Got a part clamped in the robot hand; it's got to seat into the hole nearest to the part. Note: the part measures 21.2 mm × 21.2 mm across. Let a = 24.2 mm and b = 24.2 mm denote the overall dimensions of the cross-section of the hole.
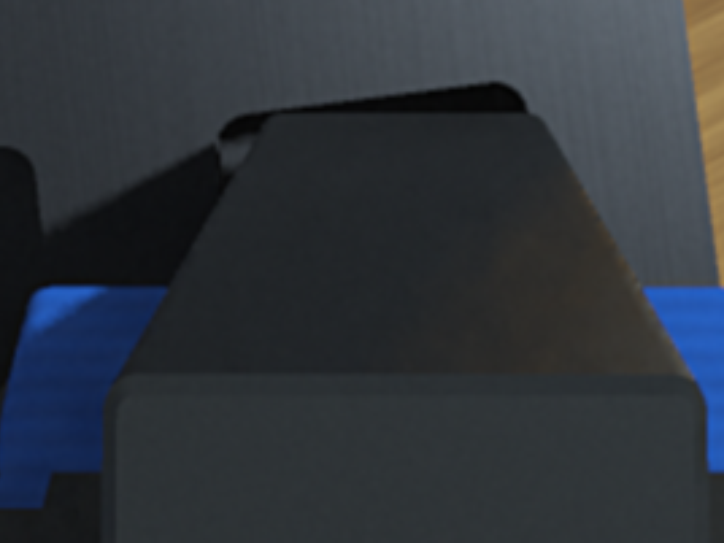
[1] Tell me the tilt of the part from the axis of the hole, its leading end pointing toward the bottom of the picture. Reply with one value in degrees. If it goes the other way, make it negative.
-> -1
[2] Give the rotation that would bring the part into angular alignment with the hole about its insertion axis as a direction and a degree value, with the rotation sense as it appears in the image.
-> anticlockwise 7 deg
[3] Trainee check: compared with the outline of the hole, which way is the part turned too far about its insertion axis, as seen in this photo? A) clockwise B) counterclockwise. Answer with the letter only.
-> A
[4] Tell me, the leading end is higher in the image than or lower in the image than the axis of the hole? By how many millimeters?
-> Higher, 0.5 mm
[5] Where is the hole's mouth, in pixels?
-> [387, 257]
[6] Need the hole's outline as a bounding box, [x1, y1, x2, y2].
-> [210, 77, 564, 442]
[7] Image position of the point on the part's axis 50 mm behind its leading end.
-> [405, 442]
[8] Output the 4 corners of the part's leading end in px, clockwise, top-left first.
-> [270, 120], [539, 120], [540, 394], [269, 394]
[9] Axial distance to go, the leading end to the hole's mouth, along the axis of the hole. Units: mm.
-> Unclear when looking along the axis: probably 0 to 10 mm. A look from the side would settle it.
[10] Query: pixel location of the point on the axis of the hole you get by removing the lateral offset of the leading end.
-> [391, 264]
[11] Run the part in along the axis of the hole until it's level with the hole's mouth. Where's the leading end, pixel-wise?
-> [401, 250]
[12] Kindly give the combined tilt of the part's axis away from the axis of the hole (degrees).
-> 5 degrees
